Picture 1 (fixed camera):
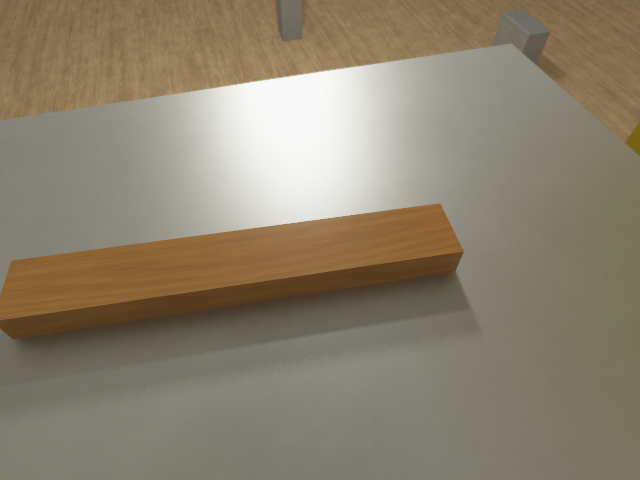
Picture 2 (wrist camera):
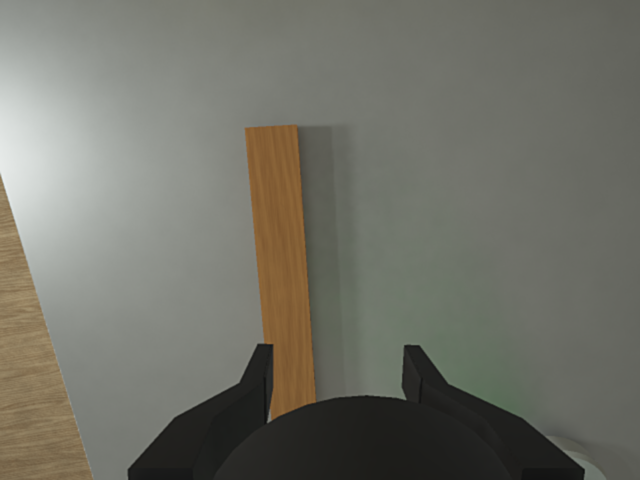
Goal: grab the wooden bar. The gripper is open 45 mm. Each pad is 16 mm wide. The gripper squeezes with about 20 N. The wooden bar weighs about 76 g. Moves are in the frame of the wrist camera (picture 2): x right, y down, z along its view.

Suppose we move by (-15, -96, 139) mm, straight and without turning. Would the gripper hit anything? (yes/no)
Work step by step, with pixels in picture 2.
Path of the gripper's tip: (338, 365) to (307, 163)
Height above the table: 164 mm to 9 mm
After 162 mm, a finger hits the wooden bar at (273, 179).
Answer: yes

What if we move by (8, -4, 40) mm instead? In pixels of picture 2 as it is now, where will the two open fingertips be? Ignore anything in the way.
(302, 328) and (403, 329)

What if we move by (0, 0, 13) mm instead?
(277, 355) and (395, 356)

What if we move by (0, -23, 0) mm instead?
(273, 300) and (402, 301)

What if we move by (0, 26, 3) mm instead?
(274, 438) and (401, 438)

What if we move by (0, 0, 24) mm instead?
(279, 347) and (391, 348)

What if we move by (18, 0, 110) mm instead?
(322, 311) and (396, 312)

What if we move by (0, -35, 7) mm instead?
(275, 264) and (398, 265)
